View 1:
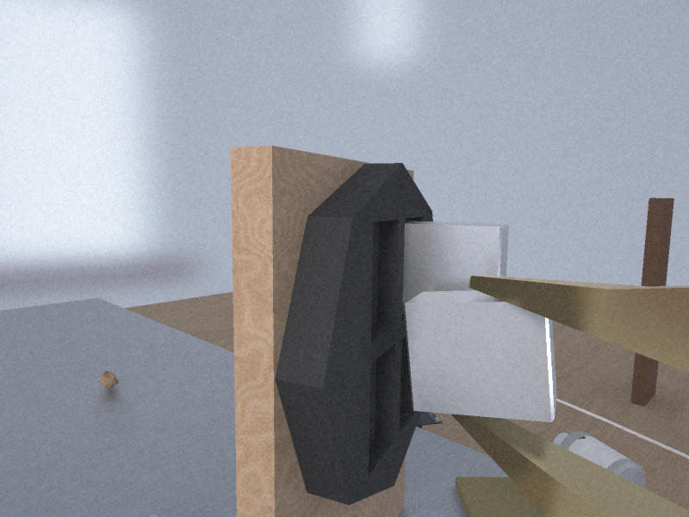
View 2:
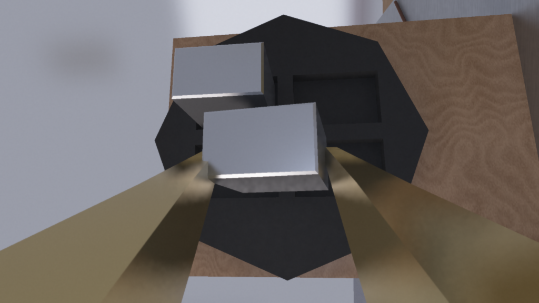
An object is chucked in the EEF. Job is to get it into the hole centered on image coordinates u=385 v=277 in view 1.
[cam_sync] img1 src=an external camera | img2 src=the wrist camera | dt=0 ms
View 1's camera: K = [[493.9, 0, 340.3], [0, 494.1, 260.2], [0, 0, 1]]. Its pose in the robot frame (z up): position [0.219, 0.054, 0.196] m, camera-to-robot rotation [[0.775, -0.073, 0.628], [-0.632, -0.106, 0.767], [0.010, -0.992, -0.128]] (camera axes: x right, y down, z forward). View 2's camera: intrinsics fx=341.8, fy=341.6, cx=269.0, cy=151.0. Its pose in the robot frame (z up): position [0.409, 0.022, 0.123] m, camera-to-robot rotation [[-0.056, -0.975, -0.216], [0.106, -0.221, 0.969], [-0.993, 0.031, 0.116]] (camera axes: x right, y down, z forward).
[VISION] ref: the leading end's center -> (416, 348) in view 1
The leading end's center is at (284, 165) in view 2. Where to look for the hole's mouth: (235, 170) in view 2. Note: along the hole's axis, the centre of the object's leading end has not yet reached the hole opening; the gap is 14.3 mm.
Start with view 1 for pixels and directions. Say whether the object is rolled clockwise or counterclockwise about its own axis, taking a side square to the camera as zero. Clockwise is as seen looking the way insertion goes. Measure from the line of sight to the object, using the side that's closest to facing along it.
Counterclockwise
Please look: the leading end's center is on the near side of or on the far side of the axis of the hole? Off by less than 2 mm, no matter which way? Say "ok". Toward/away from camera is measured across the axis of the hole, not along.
Far side
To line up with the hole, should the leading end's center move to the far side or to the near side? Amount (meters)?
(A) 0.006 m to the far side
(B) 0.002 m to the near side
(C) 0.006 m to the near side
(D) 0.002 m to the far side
C
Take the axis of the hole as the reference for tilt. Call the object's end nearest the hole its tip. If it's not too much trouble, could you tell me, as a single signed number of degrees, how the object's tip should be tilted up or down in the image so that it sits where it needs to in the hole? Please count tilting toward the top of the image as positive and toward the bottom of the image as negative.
+6°
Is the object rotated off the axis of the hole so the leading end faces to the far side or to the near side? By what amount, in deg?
Far side, 2 deg
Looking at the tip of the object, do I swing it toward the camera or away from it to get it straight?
Toward
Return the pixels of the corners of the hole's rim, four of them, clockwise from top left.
(373, 222), (398, 219), (395, 324), (371, 342)
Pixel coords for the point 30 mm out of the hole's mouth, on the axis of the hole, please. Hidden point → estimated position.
(458, 283)
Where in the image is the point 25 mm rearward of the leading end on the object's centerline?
(479, 350)
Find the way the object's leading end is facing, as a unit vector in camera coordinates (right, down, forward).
[-0.90, 0.05, 0.43]
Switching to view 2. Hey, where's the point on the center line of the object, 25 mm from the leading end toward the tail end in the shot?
(273, 155)
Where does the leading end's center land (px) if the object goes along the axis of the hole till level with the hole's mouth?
(286, 170)
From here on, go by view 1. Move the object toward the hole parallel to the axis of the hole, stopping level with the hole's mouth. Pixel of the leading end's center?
(383, 343)
